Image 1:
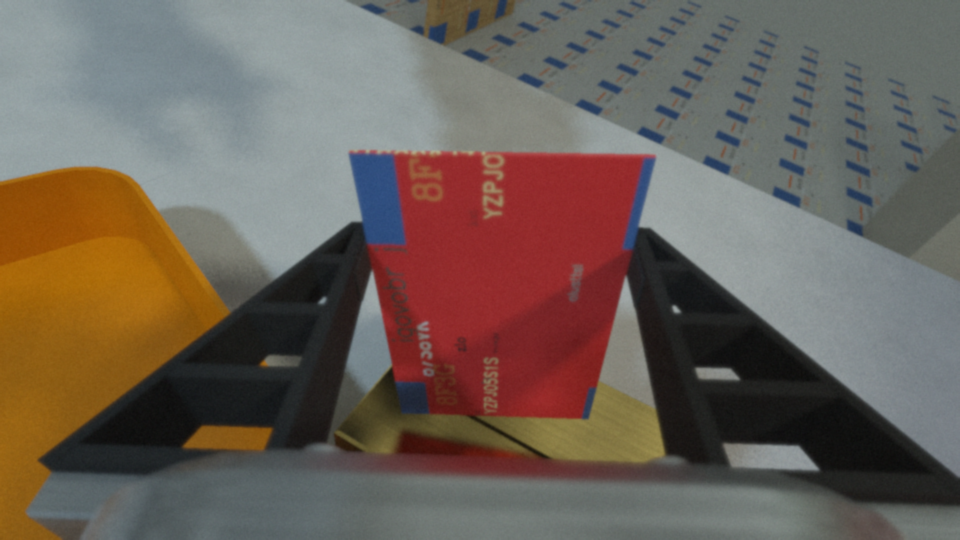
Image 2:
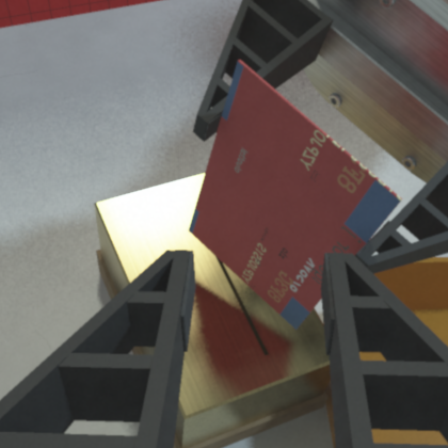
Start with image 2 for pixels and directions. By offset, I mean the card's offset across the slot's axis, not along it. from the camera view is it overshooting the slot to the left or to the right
to the right
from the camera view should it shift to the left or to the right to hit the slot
to the left
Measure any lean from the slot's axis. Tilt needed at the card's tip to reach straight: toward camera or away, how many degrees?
Toward, 4°
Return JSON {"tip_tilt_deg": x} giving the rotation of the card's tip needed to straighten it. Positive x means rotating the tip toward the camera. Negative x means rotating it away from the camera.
{"tip_tilt_deg": 4}
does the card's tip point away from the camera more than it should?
yes
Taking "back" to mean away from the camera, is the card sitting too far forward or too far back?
too far back
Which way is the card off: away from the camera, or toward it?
away
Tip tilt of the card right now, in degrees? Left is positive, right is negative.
+7°
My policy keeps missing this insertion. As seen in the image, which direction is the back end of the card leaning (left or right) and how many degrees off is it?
Right, 7 degrees
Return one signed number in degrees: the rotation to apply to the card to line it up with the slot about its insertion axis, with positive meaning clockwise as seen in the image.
25
